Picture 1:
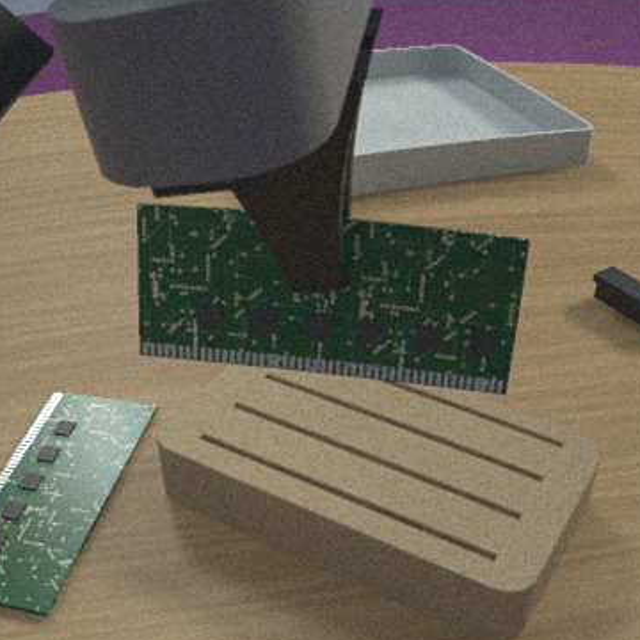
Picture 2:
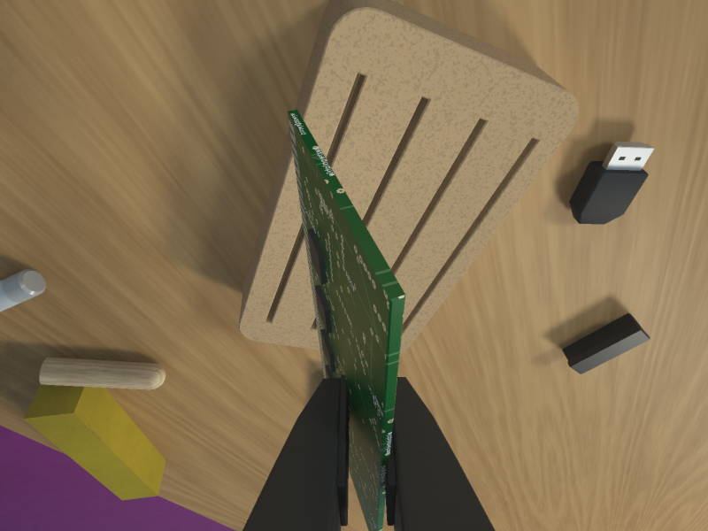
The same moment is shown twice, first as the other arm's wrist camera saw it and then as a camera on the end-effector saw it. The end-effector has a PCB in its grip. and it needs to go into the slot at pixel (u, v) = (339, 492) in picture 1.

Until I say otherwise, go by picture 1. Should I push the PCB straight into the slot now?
Not yet. Swing the PCB's back end 3 deg to the left and 13 deg nearer to the camera, pivoting on its leading end. Turn it 23 deg clockwise, as seen from its back end. Shift the PCB 5.7 mm to the right and 3.8 mm nearer to the camera. Then push it straight in.
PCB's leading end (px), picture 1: (319, 372)
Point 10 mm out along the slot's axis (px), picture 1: (339, 467)
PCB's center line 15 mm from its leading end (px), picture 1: (323, 318)
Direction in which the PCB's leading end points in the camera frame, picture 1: [-0.06, 0.85, 0.52]
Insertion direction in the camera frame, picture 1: [0.00, 0.72, 0.70]
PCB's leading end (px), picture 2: (317, 307)
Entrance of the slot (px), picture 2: (304, 226)
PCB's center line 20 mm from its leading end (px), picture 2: (343, 377)
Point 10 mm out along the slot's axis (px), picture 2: (305, 247)
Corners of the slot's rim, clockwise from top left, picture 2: (354, 81), (362, 84), (272, 319), (266, 319)
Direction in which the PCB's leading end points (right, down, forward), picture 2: [-0.33, -0.66, 0.68]
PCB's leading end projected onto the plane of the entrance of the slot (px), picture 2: (312, 209)
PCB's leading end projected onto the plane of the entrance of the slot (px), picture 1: (319, 483)
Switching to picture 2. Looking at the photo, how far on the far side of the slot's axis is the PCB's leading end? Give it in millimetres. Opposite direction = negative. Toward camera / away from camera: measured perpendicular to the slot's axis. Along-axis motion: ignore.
-6.3
